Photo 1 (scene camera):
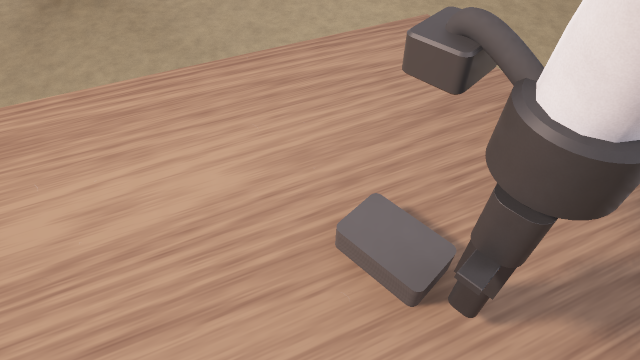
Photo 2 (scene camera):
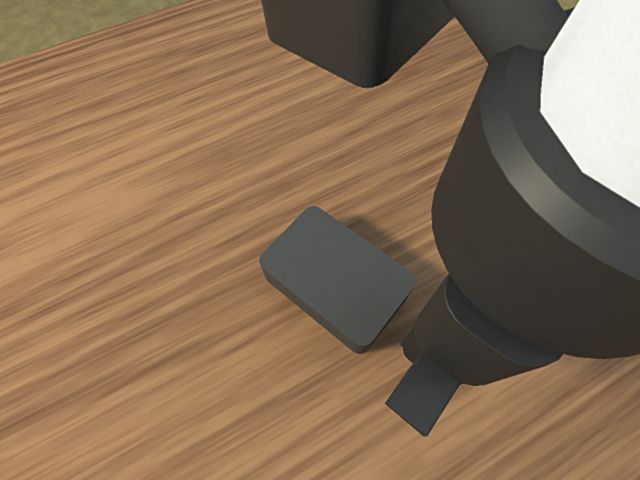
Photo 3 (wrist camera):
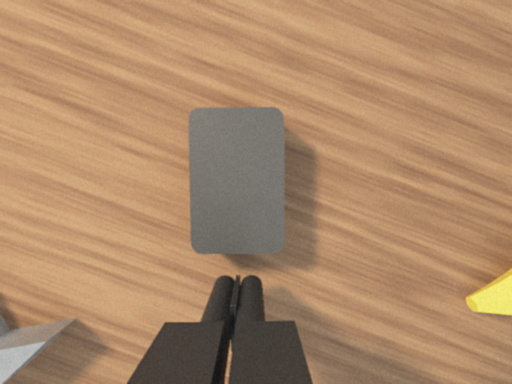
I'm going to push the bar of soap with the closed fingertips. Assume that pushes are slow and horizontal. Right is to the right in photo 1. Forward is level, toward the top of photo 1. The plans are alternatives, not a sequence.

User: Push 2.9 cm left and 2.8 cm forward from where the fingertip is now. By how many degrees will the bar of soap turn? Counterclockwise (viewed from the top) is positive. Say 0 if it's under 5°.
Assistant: 0

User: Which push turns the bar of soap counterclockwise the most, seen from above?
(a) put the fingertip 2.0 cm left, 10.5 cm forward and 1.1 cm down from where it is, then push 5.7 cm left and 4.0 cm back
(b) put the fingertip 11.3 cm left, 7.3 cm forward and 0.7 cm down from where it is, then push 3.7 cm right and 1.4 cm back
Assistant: (a)

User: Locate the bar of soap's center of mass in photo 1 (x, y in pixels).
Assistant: (392, 246)

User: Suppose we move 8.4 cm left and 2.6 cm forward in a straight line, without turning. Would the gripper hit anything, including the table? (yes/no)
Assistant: yes

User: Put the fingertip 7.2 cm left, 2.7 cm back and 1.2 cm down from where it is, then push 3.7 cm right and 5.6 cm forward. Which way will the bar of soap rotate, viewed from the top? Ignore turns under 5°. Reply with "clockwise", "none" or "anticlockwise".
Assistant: anticlockwise

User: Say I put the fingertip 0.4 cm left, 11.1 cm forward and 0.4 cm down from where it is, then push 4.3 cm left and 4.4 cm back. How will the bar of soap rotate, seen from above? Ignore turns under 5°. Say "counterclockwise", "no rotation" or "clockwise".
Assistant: counterclockwise
